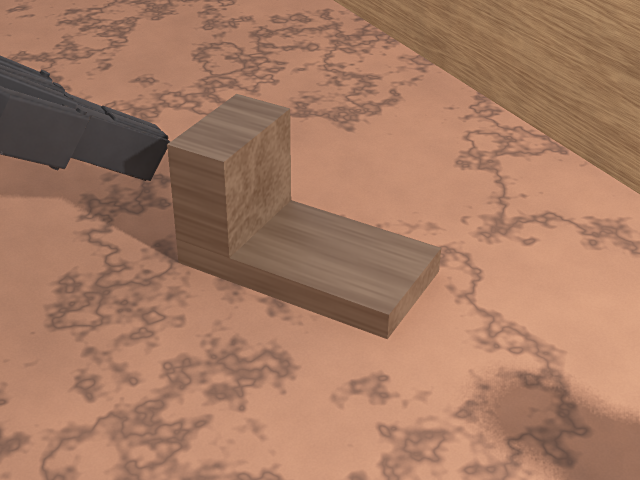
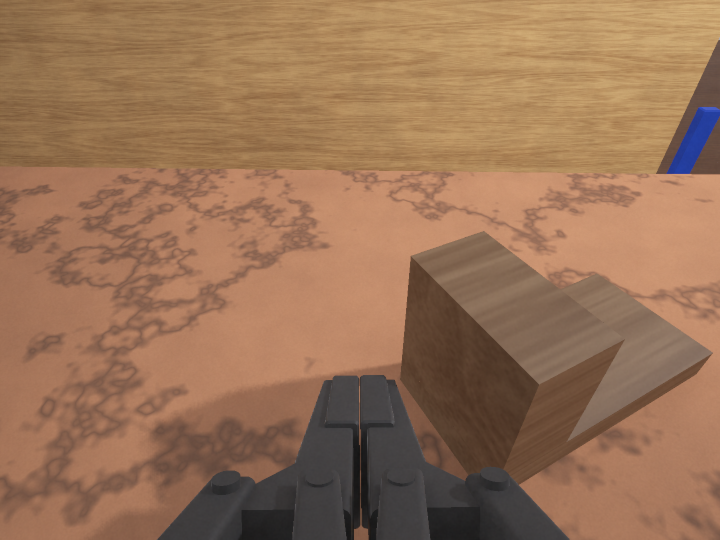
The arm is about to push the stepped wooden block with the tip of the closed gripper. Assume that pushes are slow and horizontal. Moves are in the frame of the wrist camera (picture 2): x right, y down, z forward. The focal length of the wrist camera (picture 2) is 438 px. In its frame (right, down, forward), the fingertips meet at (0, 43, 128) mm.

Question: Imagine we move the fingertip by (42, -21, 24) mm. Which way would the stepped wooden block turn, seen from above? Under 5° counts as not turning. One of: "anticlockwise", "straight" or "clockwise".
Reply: clockwise

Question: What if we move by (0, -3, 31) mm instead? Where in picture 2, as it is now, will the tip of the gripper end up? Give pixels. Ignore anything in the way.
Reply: (359, 380)
